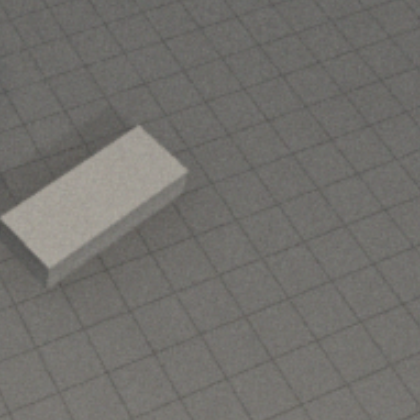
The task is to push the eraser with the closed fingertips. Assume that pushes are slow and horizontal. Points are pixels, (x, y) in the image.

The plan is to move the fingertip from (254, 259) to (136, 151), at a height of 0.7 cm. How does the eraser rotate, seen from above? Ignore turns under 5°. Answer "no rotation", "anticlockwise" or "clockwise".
anticlockwise
